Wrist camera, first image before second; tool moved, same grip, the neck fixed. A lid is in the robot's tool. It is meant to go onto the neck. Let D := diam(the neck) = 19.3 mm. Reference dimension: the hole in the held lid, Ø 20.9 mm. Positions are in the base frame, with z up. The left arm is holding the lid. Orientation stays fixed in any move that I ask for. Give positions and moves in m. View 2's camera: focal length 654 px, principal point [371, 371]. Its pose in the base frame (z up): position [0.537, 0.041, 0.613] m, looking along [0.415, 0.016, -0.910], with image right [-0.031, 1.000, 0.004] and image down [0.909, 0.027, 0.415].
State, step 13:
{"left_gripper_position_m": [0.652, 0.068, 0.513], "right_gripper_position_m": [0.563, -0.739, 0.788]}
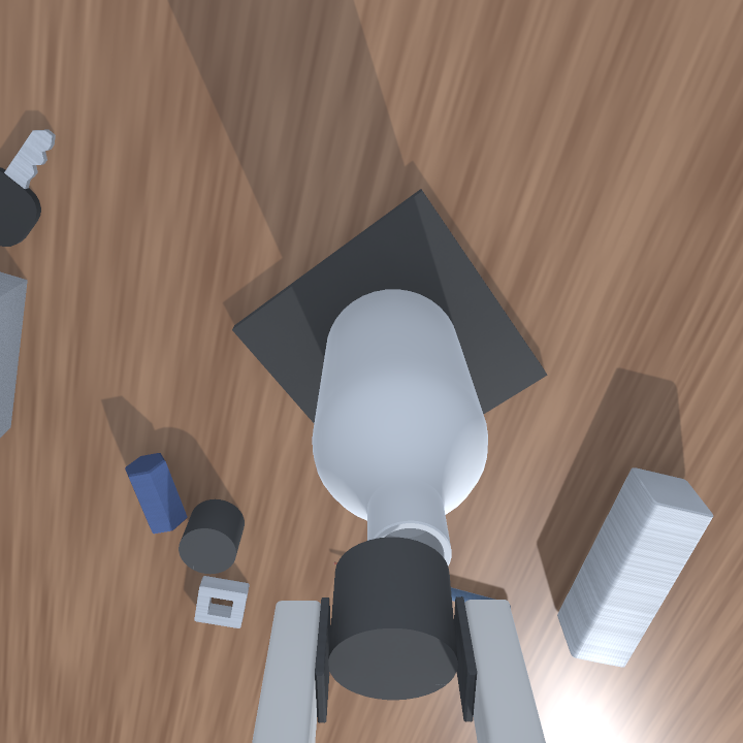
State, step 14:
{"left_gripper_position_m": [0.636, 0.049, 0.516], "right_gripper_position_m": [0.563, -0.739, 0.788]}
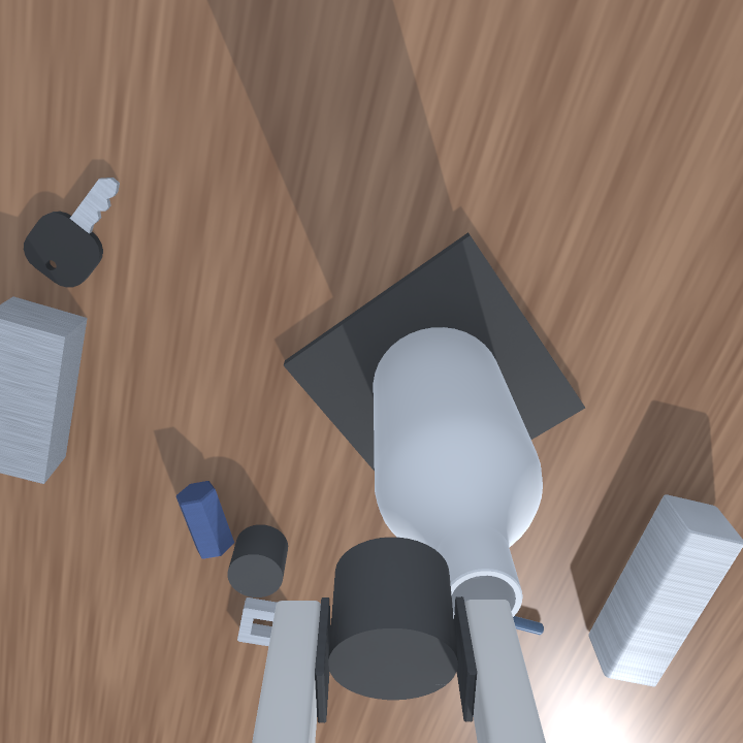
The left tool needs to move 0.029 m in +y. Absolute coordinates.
[0.636, 0.078, 0.516]
